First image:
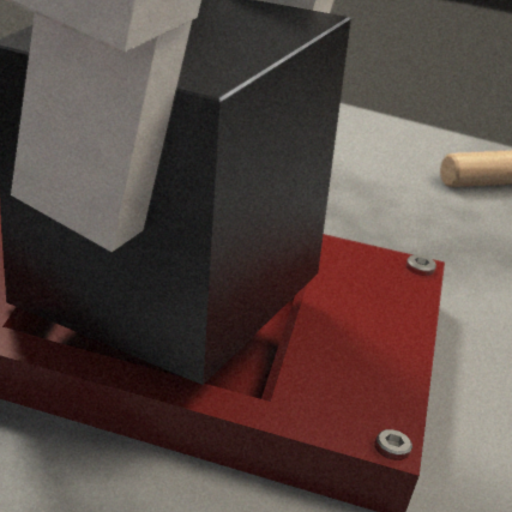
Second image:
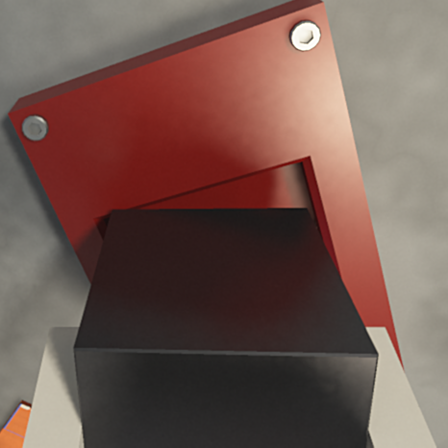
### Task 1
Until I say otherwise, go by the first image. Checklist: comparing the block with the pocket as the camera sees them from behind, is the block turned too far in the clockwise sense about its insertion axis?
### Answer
Yes
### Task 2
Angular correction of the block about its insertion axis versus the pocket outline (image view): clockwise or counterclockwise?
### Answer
counterclockwise
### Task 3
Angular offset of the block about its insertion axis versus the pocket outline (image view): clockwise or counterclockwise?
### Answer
clockwise
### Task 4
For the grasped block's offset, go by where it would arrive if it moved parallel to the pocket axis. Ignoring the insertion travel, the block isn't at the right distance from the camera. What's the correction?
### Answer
Move it farther from the camera.
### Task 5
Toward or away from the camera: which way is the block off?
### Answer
Toward the camera
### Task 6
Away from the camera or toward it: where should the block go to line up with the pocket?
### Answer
Away from it
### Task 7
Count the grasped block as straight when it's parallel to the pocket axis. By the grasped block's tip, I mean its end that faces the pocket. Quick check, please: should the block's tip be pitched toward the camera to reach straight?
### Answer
No
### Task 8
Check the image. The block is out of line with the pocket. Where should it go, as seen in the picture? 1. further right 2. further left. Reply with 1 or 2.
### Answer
1
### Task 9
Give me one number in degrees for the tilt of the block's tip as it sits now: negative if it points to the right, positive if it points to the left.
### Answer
-5.2°
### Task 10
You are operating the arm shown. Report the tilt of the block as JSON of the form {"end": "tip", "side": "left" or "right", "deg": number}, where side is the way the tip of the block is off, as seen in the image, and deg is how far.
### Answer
{"end": "tip", "side": "right", "deg": 5.2}
